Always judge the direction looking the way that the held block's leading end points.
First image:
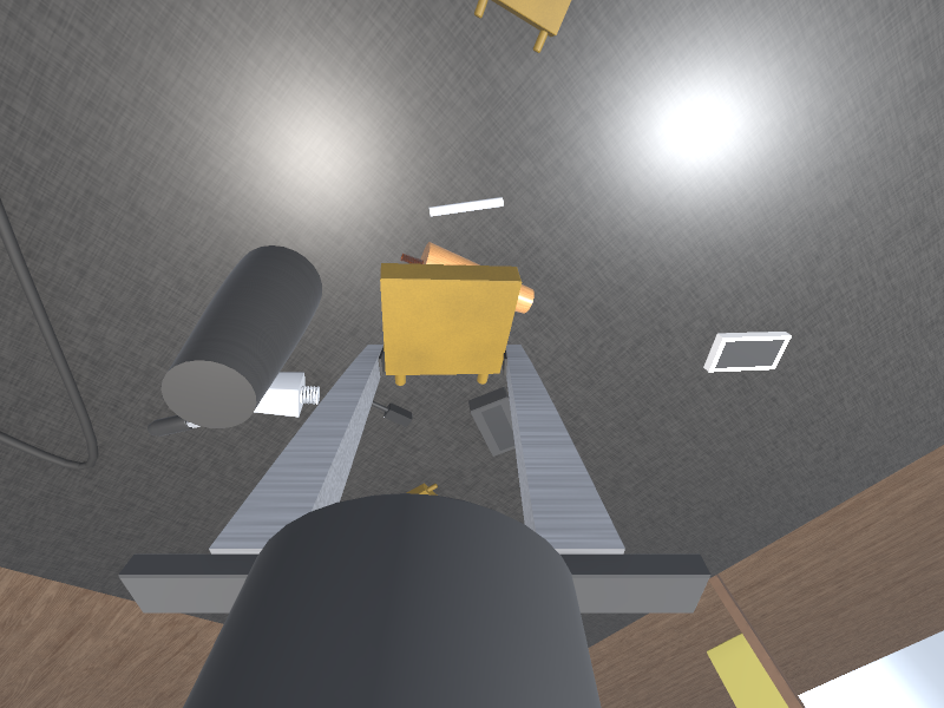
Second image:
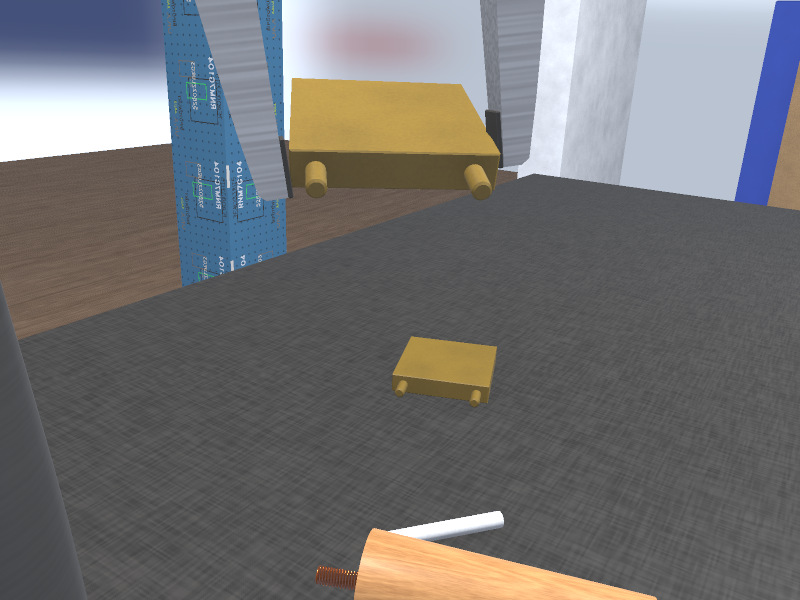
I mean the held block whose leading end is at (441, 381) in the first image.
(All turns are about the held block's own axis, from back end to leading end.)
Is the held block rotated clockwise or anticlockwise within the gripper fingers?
anticlockwise

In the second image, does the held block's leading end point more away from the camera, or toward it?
toward
